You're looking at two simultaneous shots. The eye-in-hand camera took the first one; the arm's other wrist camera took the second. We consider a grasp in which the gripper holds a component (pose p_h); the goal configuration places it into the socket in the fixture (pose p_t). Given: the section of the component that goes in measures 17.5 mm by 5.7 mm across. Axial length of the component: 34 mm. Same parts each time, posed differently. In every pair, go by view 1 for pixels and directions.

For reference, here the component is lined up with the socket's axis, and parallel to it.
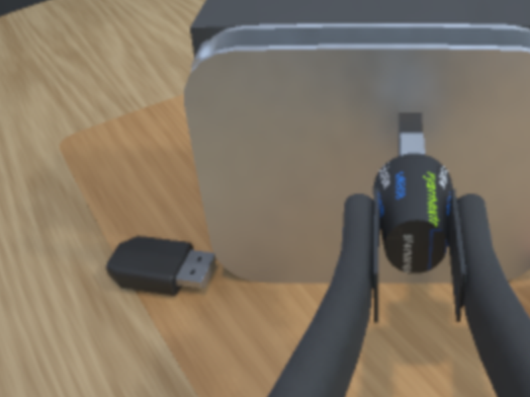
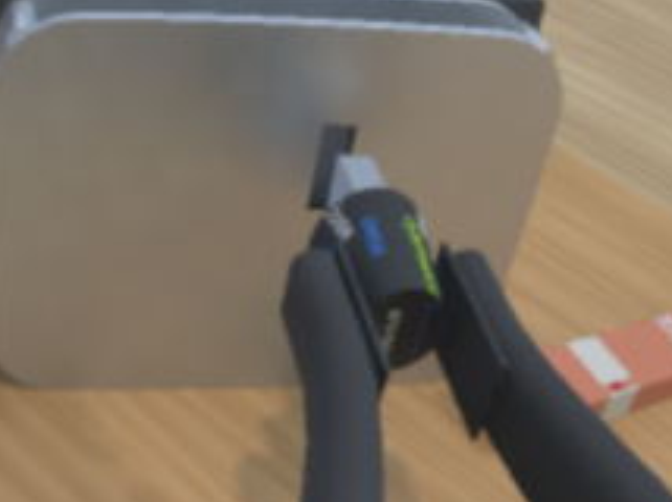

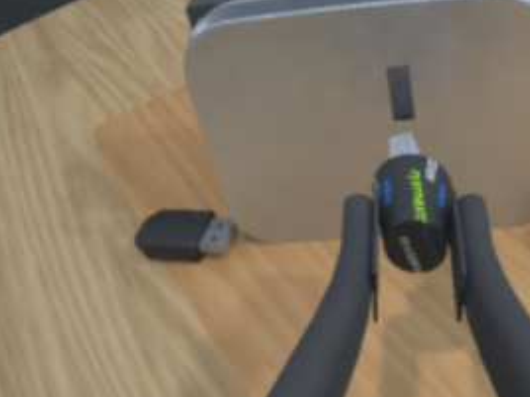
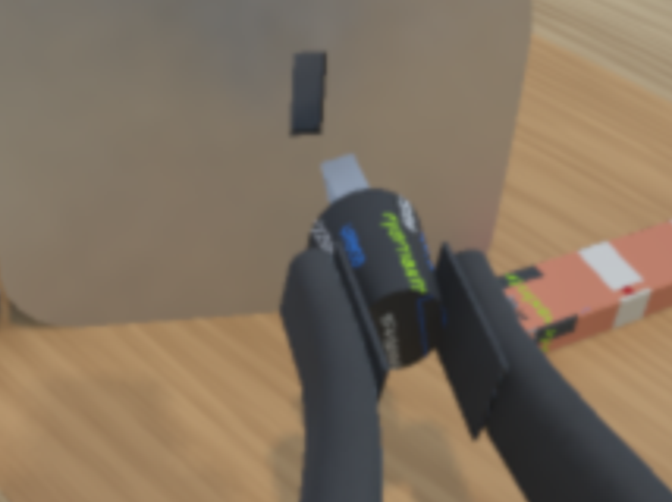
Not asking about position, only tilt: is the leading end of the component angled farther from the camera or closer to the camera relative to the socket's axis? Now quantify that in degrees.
2 degrees farther

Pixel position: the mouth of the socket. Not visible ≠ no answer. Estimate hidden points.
[401, 93]

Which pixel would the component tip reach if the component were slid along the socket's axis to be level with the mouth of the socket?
[410, 113]

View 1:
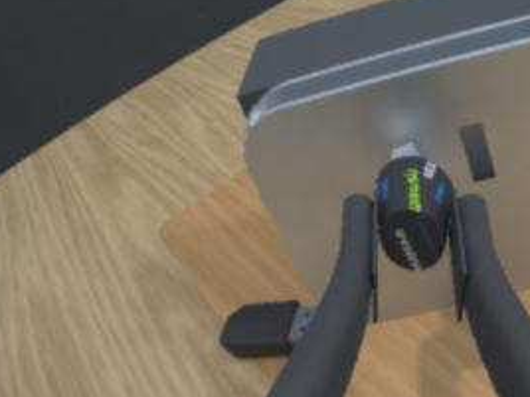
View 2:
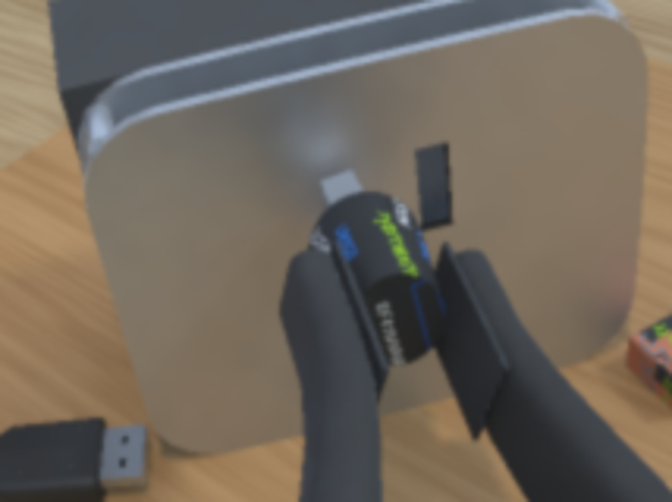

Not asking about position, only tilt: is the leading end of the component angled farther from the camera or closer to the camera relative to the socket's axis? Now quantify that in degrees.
9 degrees farther

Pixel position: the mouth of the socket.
[477, 153]

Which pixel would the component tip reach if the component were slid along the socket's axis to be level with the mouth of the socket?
[416, 166]
